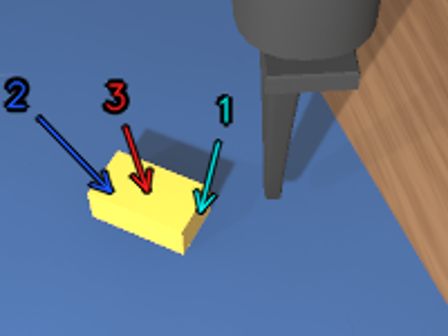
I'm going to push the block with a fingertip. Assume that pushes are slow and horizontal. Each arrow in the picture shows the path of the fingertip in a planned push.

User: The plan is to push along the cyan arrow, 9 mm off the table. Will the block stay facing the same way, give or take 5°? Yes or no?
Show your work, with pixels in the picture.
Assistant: The push goes from [218, 142] to [200, 210].
In the picture, it goes mostly down.
The center of mass is at [150, 201].
The push's line passes right of the center of mass.
Pushing down, right of the center of mass, turns it clockwise.
Answer: No
